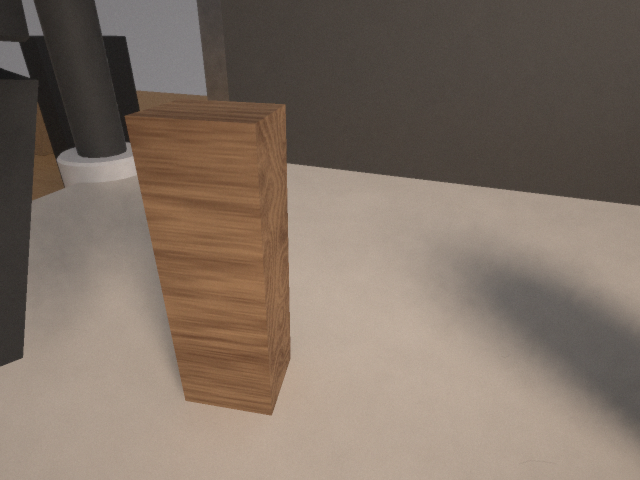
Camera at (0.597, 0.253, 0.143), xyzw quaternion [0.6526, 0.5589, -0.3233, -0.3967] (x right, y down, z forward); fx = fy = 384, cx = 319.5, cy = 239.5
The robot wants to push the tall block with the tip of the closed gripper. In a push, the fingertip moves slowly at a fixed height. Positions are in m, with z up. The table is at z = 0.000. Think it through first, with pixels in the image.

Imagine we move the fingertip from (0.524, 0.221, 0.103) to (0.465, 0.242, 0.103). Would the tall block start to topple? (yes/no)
Center of mass: (229, 269)
Path: (95, 254) to (219, 163)
The push is 0.103 m up, and the edge of the base is 0.017 m past the center of mass.
Tipping takes table friction over about 0.2, and most tables have more.
Answer: yes
